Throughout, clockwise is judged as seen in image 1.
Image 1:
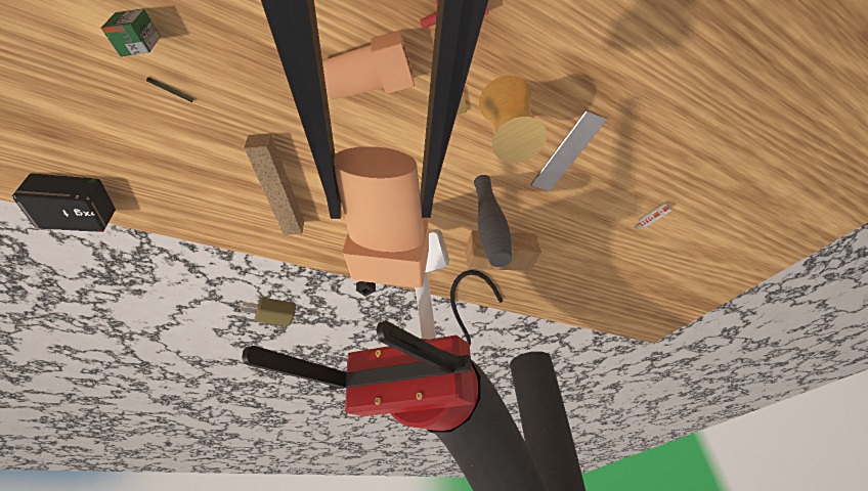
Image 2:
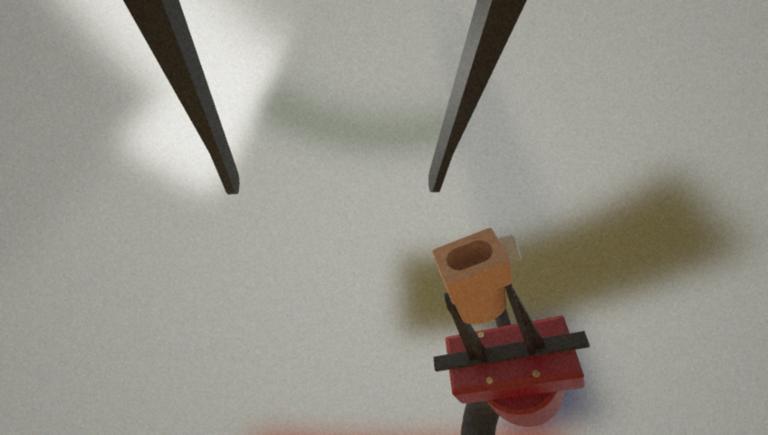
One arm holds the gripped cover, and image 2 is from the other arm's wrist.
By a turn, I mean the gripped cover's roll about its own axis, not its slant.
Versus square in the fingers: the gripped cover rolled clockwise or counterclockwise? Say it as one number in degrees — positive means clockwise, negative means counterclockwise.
13
